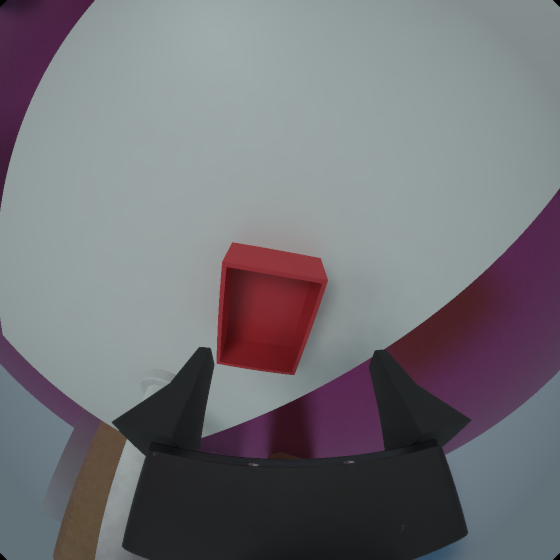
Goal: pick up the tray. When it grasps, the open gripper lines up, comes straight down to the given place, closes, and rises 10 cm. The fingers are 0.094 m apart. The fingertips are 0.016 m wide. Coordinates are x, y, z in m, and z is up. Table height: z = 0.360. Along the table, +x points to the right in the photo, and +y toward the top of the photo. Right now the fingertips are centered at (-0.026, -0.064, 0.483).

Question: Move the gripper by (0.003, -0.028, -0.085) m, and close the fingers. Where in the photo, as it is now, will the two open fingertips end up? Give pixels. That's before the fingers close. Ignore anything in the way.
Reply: (241, 309) and (342, 311)

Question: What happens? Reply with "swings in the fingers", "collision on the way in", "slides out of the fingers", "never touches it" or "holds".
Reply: holds
